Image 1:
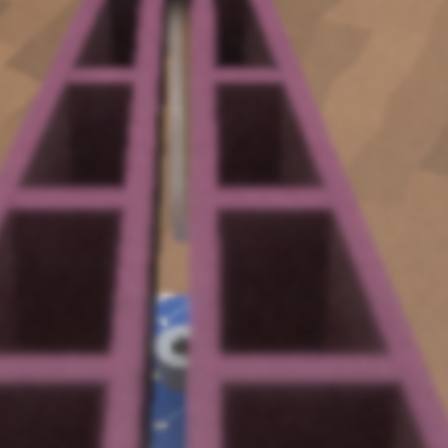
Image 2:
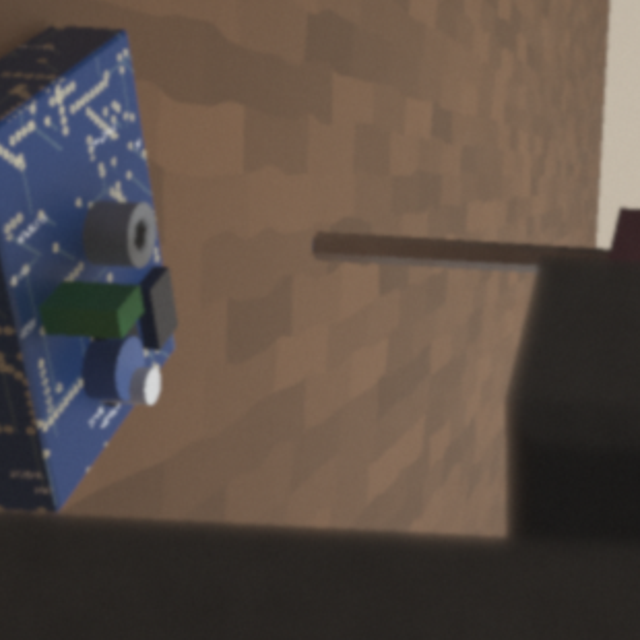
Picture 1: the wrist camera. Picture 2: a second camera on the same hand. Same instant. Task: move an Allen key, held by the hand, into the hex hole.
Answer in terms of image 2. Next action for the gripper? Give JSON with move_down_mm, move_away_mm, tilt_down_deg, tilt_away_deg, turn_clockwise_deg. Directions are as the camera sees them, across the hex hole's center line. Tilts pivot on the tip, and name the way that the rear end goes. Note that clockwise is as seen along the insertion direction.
{"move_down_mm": -0.1, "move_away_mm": 0.0, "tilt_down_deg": 0, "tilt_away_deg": 0, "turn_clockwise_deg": 0}
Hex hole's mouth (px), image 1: [183, 345]
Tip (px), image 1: [183, 236]
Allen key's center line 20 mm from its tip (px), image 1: [182, 117]
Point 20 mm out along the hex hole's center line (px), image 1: [182, 239]
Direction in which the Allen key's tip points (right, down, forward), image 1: [0.00, 0.89, 0.45]
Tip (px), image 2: [315, 245]
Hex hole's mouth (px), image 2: [142, 235]
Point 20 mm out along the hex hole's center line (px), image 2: [311, 244]
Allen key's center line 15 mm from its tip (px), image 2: [440, 253]
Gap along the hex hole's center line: 20.5 mm
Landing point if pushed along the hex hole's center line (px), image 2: [142, 235]
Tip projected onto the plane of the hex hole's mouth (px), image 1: [184, 345]
